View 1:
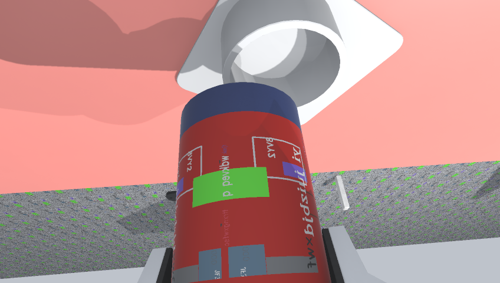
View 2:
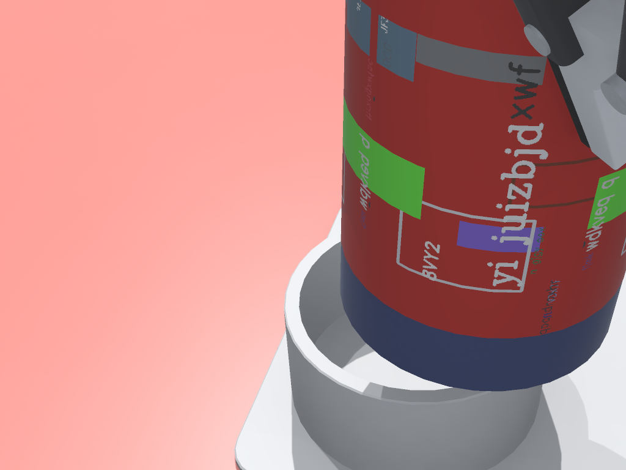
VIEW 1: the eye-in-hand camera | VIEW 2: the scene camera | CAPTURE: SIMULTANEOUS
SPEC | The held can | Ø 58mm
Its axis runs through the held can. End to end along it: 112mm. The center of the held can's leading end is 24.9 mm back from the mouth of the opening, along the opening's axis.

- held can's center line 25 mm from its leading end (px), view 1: (242, 162)
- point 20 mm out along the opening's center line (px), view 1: (290, 104)
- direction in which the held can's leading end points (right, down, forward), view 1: [-0.07, -0.87, 0.50]
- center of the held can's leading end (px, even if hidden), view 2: (472, 294)

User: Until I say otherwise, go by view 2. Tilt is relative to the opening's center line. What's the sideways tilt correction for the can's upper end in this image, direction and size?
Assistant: Left, 2°
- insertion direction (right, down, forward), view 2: [0.05, 0.76, 0.65]
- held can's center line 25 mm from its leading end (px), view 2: (486, 204)

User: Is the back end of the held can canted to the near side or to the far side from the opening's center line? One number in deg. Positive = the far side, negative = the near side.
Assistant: 1
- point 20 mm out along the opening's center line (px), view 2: (418, 239)
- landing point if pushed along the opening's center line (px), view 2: (466, 370)
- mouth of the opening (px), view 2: (416, 298)
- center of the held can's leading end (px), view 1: (239, 118)
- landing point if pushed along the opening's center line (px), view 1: (237, 82)
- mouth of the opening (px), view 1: (284, 76)

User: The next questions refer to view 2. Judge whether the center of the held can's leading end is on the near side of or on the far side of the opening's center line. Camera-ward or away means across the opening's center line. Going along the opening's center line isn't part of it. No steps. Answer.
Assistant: near side

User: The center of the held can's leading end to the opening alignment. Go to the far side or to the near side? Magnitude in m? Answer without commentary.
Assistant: 0.023 m to the far side
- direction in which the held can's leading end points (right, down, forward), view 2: [0.00, 0.76, 0.65]

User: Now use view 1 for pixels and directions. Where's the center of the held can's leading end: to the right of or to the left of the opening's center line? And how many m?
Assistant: 0.026 m left

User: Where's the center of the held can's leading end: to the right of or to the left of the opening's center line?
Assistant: left
